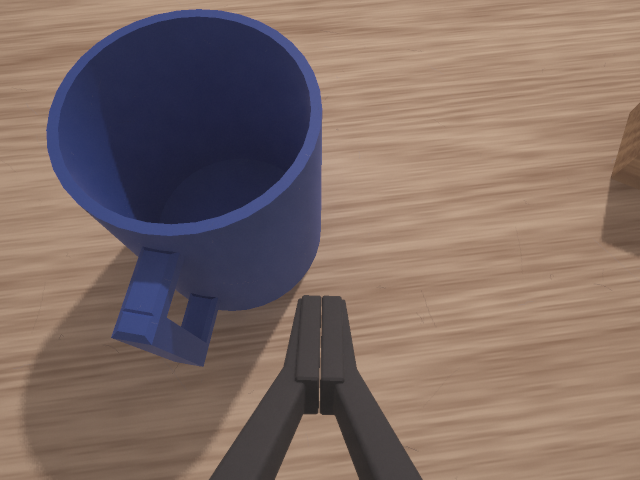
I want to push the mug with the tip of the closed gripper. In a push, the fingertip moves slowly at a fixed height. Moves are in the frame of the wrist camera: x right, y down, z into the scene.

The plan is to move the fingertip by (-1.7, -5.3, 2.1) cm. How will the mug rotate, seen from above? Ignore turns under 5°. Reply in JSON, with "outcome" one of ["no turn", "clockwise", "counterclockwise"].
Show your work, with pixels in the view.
The push goes from (321, 312) to (268, 144).
In the view, it goes mostly up.
The center of mass is at (218, 204). Projected to the push's height, it's at (191, 148).
The push's line passes right of the center of mass.
Pushing up, right of the center of mass, turns it counterclockwise.
Answer: {"outcome": "counterclockwise"}

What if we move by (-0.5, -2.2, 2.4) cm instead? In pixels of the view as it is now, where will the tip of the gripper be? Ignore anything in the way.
(306, 237)

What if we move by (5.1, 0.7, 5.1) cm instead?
(449, 309)

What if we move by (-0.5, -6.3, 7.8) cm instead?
(309, 148)

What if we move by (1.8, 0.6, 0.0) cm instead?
(384, 333)

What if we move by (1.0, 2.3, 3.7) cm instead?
(346, 357)

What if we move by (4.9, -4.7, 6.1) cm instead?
(436, 177)

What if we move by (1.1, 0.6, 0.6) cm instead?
(356, 329)
